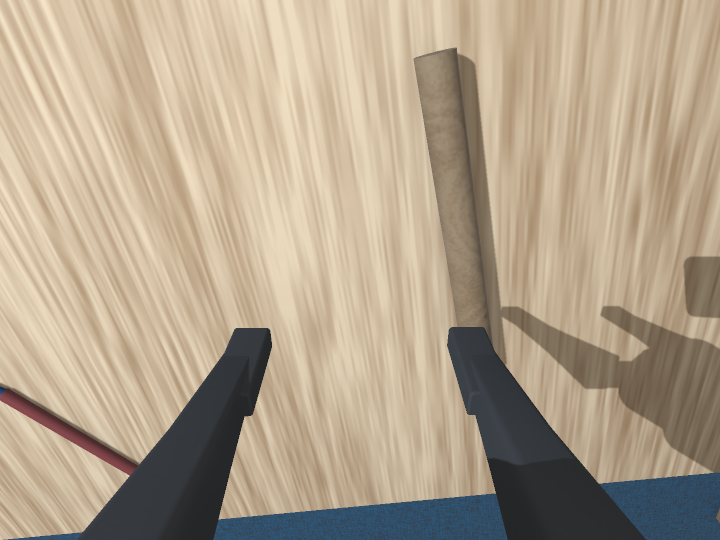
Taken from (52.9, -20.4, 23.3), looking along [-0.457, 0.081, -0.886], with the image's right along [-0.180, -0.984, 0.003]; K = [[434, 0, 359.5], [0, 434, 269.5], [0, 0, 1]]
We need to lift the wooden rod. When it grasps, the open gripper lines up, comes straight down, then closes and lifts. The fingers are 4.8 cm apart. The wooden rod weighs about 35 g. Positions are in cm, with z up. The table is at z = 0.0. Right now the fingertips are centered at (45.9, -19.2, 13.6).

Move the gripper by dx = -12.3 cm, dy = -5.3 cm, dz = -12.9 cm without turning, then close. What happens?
It's held firmly, and lifts cleanly.

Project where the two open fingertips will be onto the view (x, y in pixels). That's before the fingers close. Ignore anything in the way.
(435, 357) and (508, 357)

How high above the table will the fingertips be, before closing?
0.8 cm

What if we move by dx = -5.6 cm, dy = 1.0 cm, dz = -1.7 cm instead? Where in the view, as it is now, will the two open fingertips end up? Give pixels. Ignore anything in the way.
(294, 435) and (424, 434)

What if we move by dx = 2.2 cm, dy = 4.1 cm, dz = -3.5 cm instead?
(152, 238) and (298, 238)
